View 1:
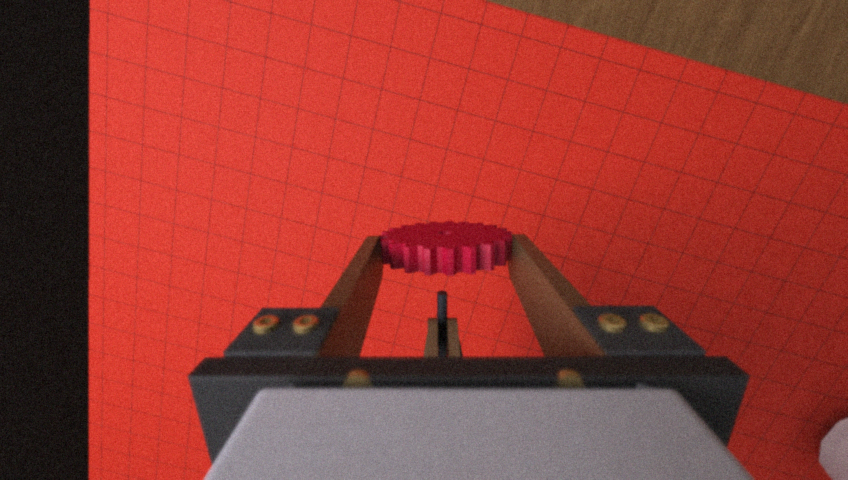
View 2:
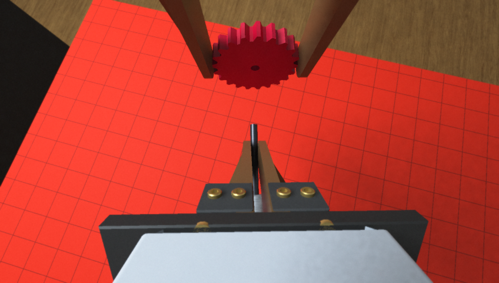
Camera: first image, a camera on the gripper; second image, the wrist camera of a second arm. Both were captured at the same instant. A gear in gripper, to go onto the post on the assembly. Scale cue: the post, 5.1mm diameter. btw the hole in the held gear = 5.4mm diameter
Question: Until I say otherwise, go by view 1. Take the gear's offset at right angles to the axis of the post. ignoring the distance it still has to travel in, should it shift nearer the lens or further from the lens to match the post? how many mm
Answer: further from the lens, 24.1 mm
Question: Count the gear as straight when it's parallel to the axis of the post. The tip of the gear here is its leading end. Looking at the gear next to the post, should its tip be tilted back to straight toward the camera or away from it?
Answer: Its tip should be tilted back away from the camera.
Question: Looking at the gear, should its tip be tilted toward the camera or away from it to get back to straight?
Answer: away
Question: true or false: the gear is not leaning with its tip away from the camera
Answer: true
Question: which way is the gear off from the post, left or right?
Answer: right
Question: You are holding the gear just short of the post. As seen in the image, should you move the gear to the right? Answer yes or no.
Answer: No
